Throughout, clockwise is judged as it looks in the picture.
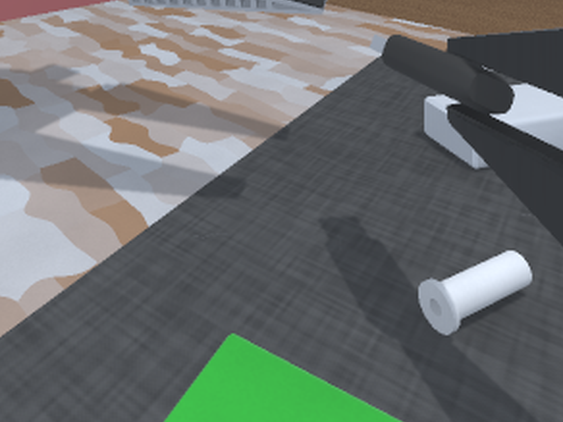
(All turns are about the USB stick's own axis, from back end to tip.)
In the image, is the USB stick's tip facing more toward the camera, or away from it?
away

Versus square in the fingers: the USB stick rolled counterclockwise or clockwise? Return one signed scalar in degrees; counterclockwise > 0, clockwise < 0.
-26

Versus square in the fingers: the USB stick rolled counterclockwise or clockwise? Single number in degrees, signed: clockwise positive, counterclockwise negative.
26
